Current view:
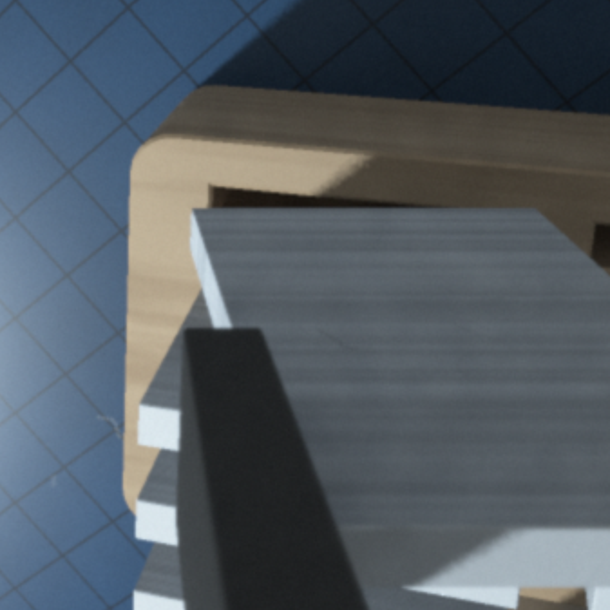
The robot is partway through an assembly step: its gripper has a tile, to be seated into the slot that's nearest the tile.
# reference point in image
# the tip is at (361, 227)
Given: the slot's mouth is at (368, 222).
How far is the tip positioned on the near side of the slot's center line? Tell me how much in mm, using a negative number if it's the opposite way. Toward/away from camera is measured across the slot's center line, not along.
4.8
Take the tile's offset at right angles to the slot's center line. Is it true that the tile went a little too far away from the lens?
No
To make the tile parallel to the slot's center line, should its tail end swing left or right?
left
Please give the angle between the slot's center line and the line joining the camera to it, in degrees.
20
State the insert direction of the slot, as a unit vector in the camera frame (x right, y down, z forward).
[0.31, -0.30, 0.90]
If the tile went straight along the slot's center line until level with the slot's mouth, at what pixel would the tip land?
(370, 193)
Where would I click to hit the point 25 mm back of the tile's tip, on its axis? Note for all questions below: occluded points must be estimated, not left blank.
(408, 296)
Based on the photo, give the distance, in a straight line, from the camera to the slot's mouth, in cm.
20.4 cm
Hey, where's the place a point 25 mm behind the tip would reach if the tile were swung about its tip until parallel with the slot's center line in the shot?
(343, 292)
